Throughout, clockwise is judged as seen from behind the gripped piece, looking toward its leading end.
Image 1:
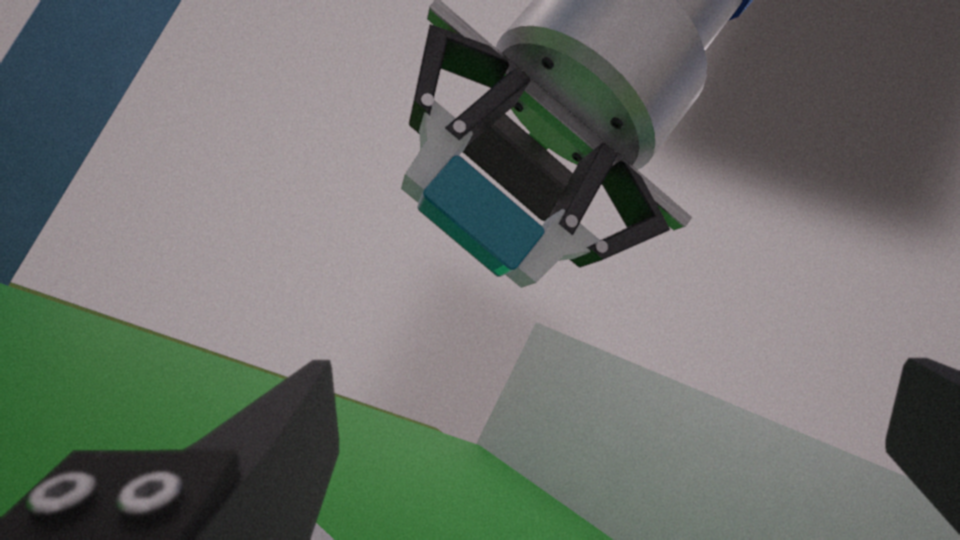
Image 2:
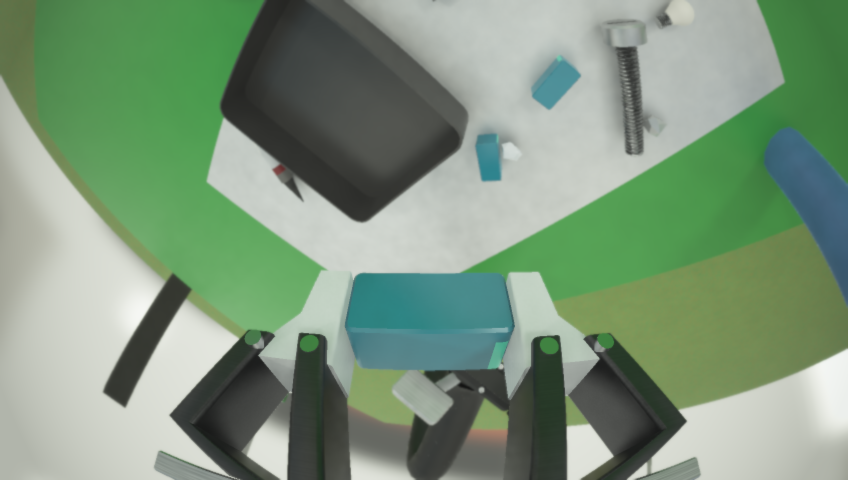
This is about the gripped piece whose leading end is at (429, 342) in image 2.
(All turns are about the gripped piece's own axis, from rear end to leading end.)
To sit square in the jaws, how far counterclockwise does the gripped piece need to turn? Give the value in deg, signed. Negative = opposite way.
-1
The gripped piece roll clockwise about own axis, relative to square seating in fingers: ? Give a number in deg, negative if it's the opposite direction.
-1
